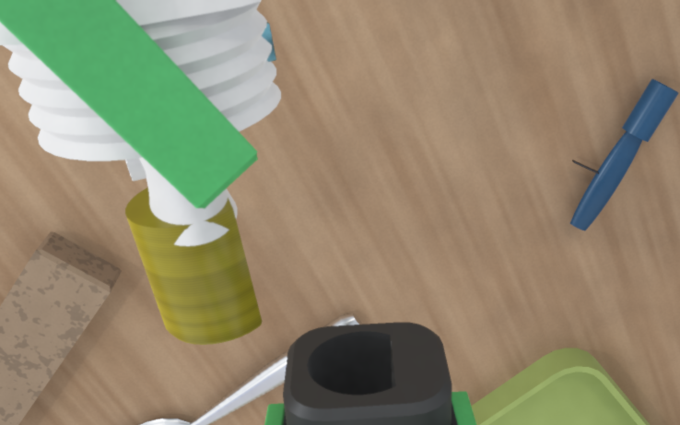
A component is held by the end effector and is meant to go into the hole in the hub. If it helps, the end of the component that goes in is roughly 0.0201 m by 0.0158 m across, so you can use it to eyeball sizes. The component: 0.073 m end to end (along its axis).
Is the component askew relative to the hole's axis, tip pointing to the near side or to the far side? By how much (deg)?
Far side, 3°

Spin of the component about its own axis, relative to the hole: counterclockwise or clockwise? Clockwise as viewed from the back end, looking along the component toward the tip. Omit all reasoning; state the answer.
Counterclockwise

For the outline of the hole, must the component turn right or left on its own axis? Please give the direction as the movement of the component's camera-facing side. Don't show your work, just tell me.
Left

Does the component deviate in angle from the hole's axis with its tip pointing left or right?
Right

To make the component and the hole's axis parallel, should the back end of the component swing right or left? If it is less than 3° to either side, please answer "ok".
Right
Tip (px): (222, 311)
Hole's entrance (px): (361, 361)
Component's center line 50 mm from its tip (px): (139, 27)
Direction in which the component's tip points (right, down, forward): [0.09, 0.84, 0.54]
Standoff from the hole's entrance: 0.012 m
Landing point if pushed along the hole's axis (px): (231, 366)
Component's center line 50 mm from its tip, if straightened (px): (173, 21)
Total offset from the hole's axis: 0.025 m
